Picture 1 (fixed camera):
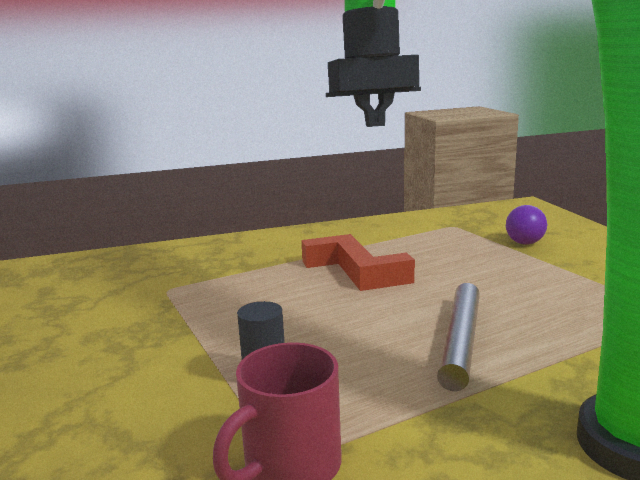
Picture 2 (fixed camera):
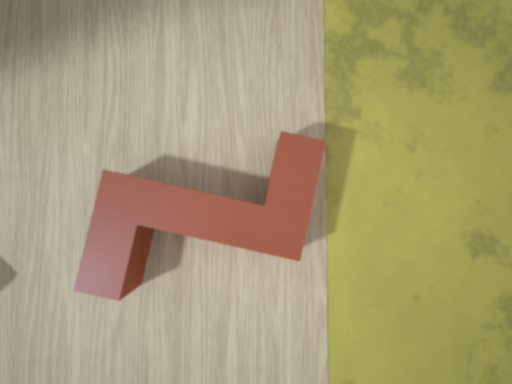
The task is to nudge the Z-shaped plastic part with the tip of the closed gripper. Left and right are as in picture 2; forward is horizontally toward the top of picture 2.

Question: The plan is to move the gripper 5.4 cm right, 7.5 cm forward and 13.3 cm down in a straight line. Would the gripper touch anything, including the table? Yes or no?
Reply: No
